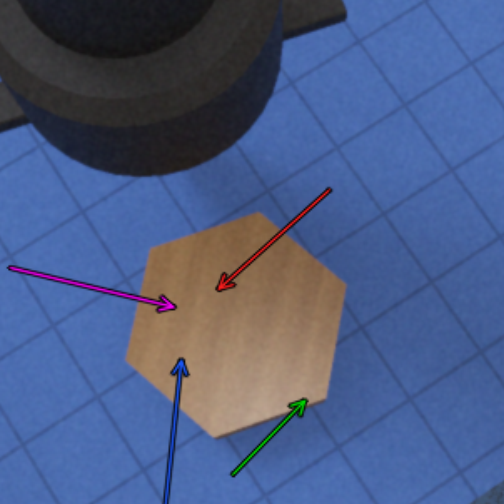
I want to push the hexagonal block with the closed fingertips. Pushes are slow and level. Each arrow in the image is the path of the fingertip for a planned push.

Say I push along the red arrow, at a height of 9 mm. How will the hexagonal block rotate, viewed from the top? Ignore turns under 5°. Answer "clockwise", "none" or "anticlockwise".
anticlockwise
